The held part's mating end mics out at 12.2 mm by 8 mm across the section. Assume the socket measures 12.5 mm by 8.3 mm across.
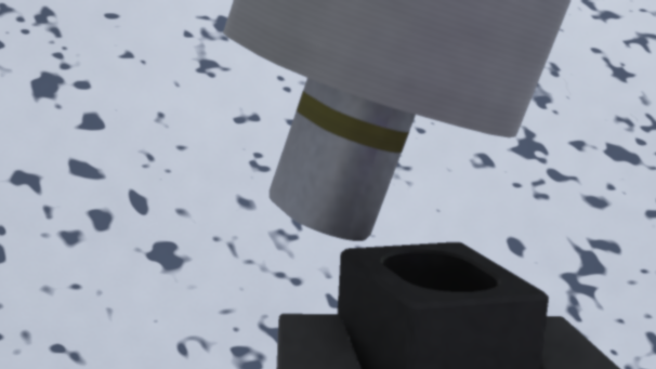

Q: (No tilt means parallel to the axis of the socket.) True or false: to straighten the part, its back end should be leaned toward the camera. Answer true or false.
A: true
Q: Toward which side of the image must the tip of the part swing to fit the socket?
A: Right
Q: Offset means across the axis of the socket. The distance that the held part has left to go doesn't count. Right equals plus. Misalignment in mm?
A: -11.1 mm
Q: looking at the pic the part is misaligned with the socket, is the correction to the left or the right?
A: to the right
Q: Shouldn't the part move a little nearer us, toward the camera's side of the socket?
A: Yes
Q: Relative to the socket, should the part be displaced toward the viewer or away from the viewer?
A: Toward the viewer
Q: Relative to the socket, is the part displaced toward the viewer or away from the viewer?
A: Away from the viewer
